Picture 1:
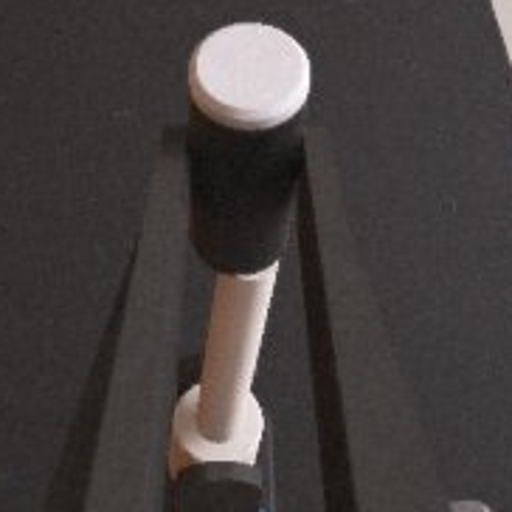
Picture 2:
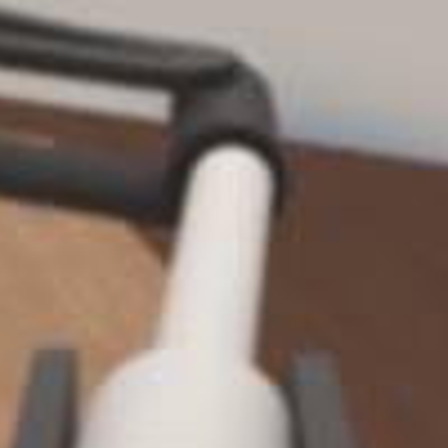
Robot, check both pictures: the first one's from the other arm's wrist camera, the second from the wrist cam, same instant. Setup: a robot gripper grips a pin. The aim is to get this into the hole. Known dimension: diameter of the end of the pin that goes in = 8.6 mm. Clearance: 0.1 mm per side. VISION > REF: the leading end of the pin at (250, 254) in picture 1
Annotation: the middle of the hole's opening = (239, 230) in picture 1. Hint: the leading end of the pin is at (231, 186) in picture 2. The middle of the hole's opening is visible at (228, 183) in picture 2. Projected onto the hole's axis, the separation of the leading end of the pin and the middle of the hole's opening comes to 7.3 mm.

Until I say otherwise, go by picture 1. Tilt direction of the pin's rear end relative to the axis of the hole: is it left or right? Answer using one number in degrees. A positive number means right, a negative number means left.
-4
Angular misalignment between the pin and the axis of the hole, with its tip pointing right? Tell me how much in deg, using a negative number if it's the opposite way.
4
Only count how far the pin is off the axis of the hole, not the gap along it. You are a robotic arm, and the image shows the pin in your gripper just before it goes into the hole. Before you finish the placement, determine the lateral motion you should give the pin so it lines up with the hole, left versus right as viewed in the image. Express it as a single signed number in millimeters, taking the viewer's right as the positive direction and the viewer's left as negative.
-1.9 mm
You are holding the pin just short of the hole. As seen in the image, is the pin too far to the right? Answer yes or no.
Yes
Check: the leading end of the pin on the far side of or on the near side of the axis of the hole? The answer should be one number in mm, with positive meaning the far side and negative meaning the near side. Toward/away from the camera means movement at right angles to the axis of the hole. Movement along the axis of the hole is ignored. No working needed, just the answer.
0.3
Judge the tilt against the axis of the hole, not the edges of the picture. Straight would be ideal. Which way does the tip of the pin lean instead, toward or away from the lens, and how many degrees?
Away from the lens, 5°
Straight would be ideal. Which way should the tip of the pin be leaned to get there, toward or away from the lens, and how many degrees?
Toward the lens, 5°
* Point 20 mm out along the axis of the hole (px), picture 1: (235, 294)
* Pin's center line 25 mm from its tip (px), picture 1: (234, 339)
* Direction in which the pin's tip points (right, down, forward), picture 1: [0.12, -0.71, -0.69]
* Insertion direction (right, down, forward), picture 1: [0.06, -0.65, -0.75]
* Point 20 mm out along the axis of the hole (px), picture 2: (233, 241)
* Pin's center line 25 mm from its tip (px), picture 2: (215, 281)
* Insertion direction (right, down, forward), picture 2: [-0.04, -0.29, 0.96]
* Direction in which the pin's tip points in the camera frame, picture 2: [0.05, -0.35, 0.94]
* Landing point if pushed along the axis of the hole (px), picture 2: (229, 167)
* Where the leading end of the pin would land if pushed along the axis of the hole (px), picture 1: (252, 229)
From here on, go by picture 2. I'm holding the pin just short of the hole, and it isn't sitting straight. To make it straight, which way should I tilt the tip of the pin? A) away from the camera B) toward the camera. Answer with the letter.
A
